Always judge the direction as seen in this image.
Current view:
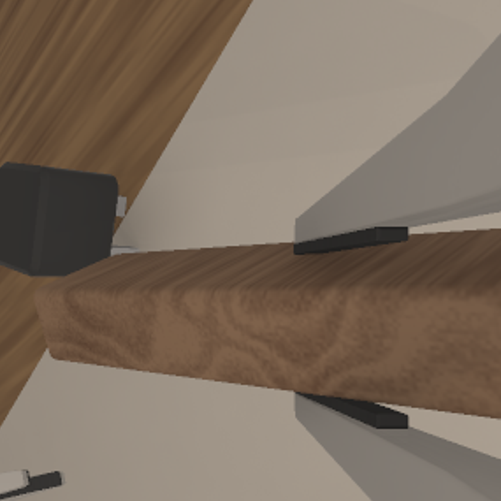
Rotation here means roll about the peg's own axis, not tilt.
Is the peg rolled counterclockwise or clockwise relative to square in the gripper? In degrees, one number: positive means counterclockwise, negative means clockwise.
20

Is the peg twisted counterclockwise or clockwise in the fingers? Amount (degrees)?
20° counterclockwise

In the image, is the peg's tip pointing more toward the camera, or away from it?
Away
